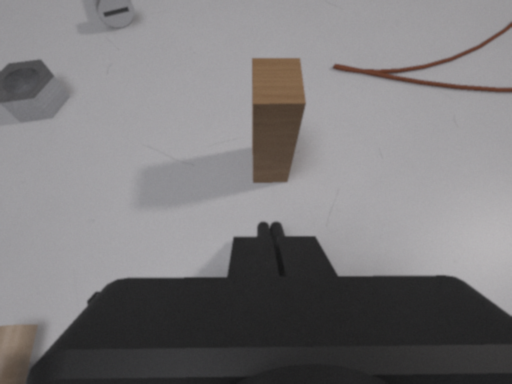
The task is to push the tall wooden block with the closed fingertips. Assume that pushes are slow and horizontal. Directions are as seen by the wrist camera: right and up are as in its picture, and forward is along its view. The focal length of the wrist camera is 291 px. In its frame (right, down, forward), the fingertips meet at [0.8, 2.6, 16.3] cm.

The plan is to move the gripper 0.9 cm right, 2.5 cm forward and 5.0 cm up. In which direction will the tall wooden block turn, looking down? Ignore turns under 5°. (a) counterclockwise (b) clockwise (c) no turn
a

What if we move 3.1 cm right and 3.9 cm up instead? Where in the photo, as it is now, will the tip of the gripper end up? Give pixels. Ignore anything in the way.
[325, 169]
